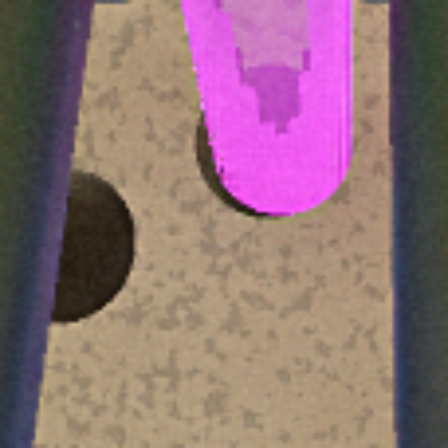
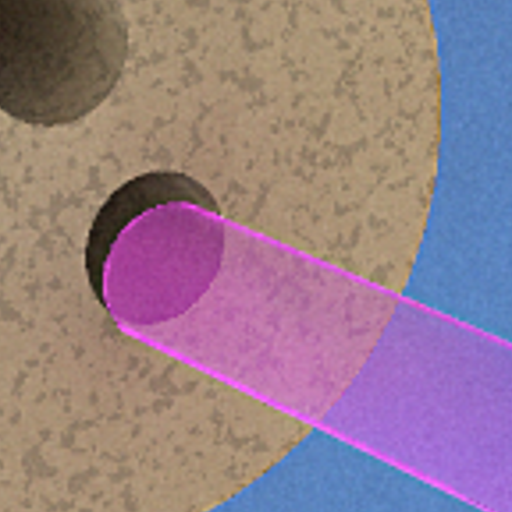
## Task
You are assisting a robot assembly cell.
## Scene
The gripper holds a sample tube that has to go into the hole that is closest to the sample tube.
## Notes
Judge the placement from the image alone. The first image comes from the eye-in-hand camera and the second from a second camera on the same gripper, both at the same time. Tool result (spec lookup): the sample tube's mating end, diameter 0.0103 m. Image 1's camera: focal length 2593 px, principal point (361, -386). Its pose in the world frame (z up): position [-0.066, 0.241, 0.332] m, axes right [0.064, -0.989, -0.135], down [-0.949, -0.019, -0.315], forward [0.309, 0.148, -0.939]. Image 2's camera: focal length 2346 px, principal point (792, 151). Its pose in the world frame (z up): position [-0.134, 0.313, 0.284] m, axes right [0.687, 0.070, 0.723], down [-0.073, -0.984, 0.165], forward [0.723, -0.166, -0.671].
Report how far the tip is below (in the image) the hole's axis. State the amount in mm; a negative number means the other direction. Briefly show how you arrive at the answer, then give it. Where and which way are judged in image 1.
Tip at (282, 147), hole at (270, 140)
Gap along the axis ≈ 1.0 mm
Pushed straight in, it lands at (285, 149)
Its miss has a component of 9.0 px toward the bottom of the picture
Scale that way ≈ 13.64 px/mm
Offset = 9.0 / 13.64 = 0.7 mm
=> 0.7

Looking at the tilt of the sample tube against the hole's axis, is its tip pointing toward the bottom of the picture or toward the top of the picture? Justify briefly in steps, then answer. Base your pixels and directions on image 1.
Tip at (282, 147)
30 mm back along its center line: (269, 30)
If it were straight, that would be at (205, 89)
The difference has a component of 59.3 px toward the top of the picture
At about 15.87 px/mm, that's 59.3 / 15.87 = 3.7 mm
Its rear end leans asin(3.7 / 30) = 7° that way, so its tip points toward the bottom of the picture
=> down

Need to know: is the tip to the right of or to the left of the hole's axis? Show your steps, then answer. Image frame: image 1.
Tip at (282, 147), hole at (270, 140)
Gap along the axis ≈ 1.0 mm
Pushed straight in, it lands at (285, 149)
Its miss has a component of 15.2 px to the right
Scale that way ≈ 13.29 px/mm
Offset = 15.2 / 13.29 = 1.1 mm
=> right

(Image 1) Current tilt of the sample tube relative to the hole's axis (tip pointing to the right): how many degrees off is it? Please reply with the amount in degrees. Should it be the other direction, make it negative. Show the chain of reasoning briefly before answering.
Tip at (282, 147)
30 mm back along its center line: (269, 30)
If it were straight, that would be at (205, 89)
The difference has a component of 62.5 px to the right
At about 15.58 px/mm, that's 62.5 / 15.58 = 4.0 mm
Its rear end leans asin(4.0 / 30) = 8° that way, so its tip points to the left
=> -8
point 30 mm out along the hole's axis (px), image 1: (190, 81)
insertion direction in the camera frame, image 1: [0.13, 0.32, 0.94]
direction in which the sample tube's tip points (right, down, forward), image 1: [0.00, 0.43, 0.90]
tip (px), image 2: (156, 267)
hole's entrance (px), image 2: (156, 247)
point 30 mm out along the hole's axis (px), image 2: (414, 338)
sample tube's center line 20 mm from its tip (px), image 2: (350, 357)
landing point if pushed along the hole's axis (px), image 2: (149, 264)

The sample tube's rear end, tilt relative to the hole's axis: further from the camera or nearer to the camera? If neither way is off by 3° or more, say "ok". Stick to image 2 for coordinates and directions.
further

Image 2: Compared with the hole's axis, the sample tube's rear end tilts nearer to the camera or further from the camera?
further
